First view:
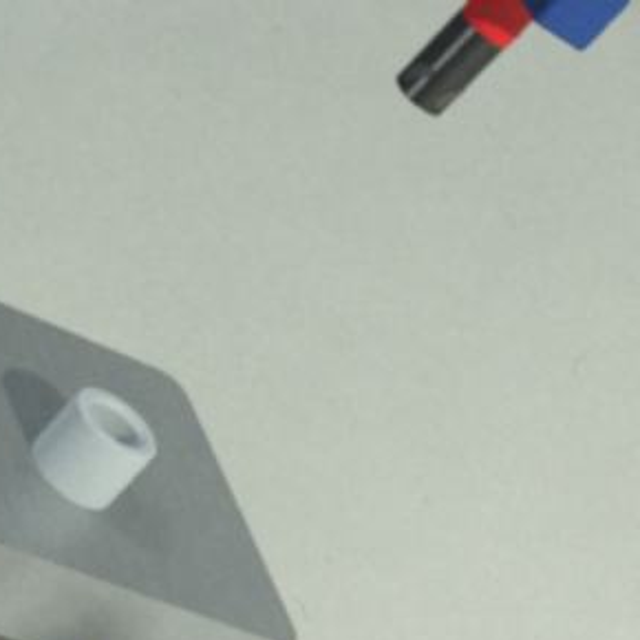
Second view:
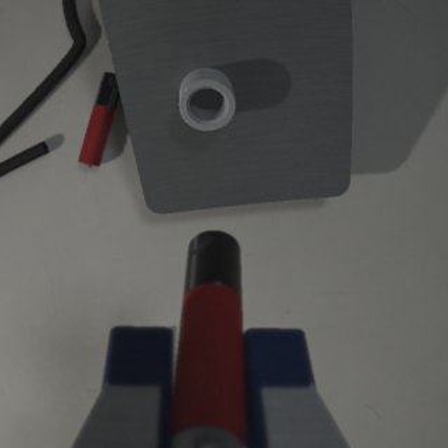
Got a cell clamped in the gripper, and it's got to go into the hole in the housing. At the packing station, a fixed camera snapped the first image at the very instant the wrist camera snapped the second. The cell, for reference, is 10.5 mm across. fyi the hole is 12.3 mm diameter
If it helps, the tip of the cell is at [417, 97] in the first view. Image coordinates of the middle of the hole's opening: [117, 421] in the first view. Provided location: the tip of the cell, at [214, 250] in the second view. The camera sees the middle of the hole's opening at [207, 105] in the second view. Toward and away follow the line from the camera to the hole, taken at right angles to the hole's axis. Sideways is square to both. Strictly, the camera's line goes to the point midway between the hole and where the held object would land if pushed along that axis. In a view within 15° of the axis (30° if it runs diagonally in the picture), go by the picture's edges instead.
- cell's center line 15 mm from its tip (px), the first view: [479, 32]
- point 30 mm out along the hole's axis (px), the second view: [211, 140]
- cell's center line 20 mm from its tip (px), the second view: [211, 321]
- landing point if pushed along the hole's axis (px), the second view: [203, 105]
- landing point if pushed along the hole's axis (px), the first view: [118, 426]
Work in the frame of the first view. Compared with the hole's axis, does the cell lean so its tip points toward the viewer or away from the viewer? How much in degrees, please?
3.0 degrees away
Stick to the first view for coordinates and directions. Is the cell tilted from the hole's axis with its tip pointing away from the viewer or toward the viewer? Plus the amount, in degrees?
3.0 degrees away
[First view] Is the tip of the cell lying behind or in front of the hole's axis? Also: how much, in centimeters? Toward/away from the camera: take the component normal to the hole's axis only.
0.14 cm in front
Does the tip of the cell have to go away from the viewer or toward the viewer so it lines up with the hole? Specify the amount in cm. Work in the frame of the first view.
0.14 cm away
